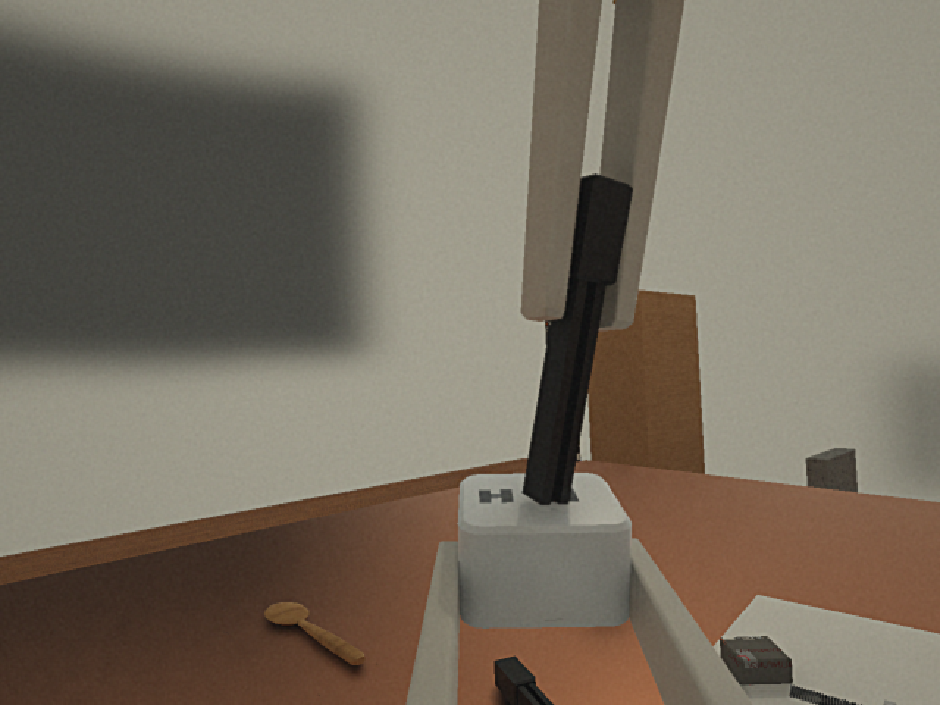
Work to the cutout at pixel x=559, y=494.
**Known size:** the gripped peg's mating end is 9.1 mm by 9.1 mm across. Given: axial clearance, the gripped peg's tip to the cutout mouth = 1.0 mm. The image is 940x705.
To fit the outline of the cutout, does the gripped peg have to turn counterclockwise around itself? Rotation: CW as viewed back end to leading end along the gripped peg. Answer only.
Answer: no

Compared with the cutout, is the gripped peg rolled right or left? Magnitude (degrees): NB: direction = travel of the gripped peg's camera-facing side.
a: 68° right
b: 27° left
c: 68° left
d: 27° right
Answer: d

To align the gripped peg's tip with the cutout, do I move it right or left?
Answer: right

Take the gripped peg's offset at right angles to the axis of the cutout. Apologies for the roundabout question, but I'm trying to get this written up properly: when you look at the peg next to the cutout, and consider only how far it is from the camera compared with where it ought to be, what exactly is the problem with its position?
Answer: It's too close to the camera

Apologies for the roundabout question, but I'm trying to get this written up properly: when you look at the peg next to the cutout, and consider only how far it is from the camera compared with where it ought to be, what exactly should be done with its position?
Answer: Move it farther from the camera

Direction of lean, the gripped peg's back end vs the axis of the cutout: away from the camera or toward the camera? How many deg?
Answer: 6° away

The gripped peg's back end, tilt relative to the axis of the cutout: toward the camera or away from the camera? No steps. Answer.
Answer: away

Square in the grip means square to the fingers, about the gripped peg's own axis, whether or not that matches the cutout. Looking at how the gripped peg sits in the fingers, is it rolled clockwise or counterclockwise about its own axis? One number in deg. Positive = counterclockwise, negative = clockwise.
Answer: 10

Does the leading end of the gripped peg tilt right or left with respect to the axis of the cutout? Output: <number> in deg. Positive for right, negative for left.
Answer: -9

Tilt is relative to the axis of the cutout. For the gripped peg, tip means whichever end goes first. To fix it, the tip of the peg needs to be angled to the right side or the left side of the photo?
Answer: It needs to be angled to the right side.

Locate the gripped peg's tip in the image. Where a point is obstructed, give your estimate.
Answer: (545, 498)

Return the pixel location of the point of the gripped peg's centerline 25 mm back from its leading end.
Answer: (560, 407)

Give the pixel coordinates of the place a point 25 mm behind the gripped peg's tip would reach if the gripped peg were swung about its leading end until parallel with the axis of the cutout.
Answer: (545, 407)

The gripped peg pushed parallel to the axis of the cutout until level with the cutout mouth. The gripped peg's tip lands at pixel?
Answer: (545, 502)
